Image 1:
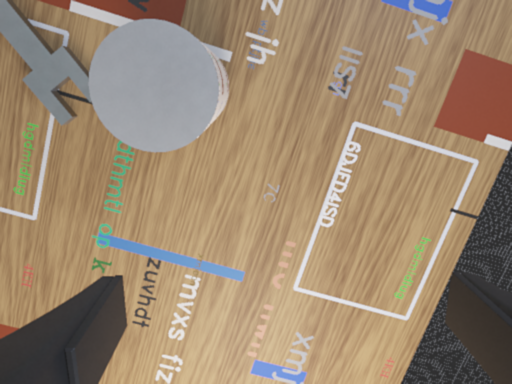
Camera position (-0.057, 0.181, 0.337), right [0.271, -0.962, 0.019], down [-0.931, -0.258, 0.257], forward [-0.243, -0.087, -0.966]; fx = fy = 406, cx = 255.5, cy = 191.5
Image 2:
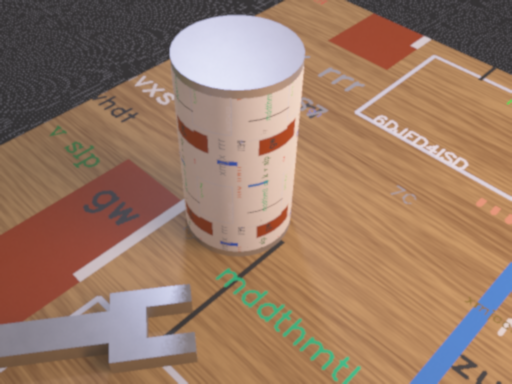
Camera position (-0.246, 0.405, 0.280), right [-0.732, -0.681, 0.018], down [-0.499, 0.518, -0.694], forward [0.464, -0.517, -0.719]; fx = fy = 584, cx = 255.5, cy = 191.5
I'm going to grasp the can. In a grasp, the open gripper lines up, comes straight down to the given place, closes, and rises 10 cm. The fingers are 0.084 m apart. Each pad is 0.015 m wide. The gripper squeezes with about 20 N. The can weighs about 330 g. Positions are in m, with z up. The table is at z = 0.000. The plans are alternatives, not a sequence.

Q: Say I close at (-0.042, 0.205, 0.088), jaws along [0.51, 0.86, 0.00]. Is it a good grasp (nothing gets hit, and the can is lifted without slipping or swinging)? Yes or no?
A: No

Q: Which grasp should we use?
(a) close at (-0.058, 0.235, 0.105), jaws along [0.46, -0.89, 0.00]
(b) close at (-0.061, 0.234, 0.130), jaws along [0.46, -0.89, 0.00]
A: (a)

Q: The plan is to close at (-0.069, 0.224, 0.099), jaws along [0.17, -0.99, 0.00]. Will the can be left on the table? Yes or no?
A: No

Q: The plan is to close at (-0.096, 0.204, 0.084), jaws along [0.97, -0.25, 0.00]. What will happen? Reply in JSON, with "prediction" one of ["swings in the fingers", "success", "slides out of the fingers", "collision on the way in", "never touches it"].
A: {"prediction": "collision on the way in"}

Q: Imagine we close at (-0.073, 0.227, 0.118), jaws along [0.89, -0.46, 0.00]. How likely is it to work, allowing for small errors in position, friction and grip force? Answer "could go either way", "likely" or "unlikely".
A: likely

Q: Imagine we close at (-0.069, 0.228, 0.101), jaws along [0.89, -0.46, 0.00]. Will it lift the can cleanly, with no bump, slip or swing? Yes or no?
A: Yes

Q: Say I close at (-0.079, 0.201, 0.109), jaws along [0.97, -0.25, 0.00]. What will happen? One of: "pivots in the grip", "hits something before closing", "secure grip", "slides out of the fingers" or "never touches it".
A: slides out of the fingers

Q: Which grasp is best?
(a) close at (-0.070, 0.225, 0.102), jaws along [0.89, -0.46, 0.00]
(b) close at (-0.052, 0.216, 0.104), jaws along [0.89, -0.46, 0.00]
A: (a)
